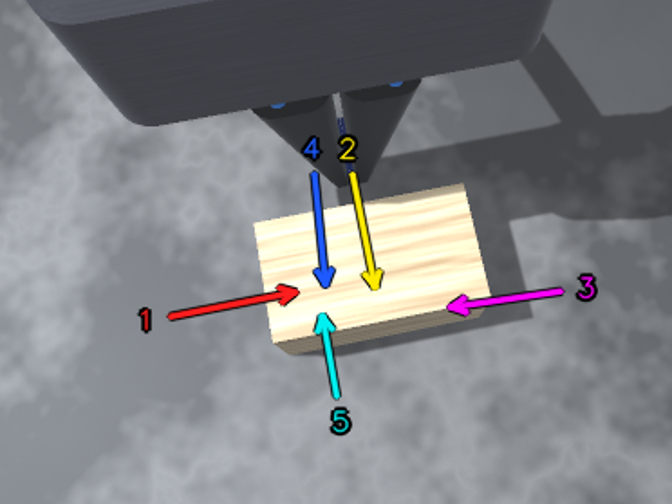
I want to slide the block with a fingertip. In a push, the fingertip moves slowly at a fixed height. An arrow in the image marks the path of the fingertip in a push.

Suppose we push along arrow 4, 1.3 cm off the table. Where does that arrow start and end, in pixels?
From [314, 174] to [325, 284]

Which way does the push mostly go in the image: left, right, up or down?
down

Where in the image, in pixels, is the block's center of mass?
[372, 272]

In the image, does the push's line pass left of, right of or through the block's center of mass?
Left of it

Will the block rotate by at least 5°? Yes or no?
Yes
